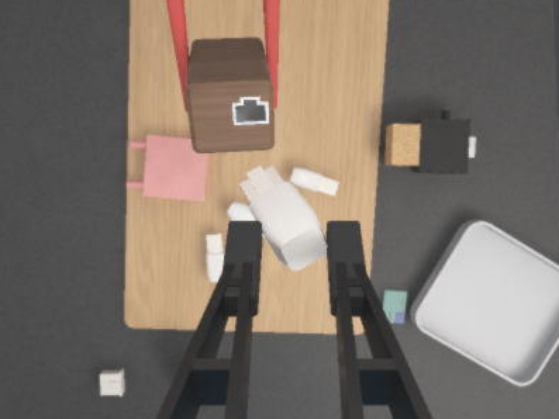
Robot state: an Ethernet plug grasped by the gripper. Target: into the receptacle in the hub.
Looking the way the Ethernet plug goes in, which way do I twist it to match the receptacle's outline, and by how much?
Clockwise, 21°

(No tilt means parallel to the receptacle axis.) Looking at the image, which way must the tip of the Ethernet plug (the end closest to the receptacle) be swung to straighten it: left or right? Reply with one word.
right

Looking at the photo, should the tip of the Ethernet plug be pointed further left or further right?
It should be pointed further right.

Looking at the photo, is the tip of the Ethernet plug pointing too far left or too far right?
It's pointing too far left.
